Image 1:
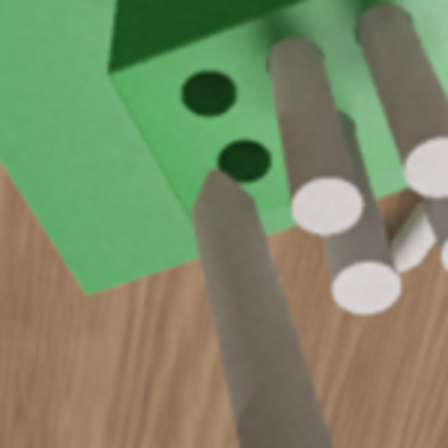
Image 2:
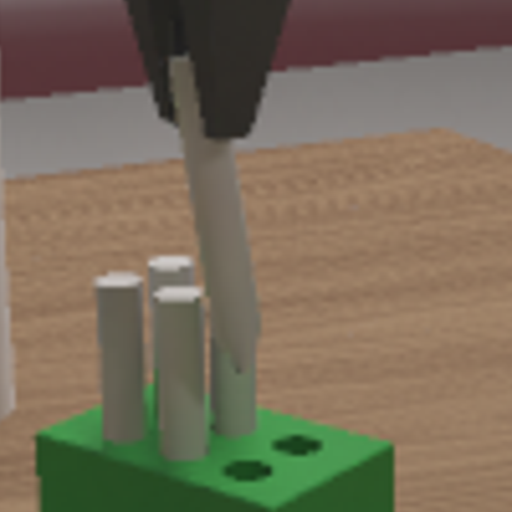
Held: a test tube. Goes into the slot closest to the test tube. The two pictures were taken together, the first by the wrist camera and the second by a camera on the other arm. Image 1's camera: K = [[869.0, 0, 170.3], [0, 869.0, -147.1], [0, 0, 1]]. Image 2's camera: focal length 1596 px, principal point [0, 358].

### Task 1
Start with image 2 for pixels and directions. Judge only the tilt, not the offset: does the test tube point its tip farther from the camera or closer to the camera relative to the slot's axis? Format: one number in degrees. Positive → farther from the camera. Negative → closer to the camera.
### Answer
-4
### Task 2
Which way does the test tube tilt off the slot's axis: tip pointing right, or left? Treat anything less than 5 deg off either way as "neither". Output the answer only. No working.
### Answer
Right
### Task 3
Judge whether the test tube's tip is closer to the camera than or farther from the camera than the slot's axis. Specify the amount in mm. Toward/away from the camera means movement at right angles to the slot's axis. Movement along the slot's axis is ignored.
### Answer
0 mm
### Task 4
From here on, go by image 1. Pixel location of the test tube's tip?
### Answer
[213, 175]
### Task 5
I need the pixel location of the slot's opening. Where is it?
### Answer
[209, 93]
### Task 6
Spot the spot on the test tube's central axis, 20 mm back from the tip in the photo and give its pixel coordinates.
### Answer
[240, 276]
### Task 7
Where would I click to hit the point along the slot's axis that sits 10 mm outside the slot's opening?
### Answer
[211, 133]
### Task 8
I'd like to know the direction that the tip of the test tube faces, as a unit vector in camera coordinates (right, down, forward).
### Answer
[-0.12, -0.28, 0.95]
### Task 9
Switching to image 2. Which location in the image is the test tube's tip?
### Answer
[243, 373]
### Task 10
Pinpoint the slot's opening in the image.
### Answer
[247, 470]
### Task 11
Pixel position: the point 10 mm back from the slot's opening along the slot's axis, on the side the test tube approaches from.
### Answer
[246, 421]
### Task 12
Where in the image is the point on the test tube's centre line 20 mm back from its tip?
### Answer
[227, 268]
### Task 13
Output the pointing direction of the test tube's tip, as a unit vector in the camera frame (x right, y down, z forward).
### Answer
[0.19, 0.95, 0.23]
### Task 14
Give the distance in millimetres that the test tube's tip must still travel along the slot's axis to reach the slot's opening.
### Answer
20 mm
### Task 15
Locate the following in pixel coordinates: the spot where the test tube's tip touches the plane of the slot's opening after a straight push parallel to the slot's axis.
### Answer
[246, 470]
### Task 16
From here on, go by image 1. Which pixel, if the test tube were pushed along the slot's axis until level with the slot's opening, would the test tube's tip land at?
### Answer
[209, 92]
